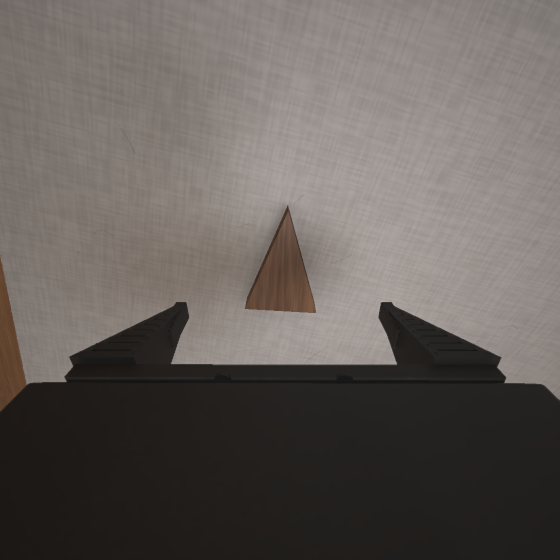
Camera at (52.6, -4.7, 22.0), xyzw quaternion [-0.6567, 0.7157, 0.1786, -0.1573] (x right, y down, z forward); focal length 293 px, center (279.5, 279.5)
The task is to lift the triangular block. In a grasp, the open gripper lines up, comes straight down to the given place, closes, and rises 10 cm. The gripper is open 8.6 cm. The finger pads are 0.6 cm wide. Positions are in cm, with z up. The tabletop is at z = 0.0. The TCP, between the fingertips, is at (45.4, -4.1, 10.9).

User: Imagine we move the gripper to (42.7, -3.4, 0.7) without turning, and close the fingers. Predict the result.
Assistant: It's held firmly, and lifts cleanly.
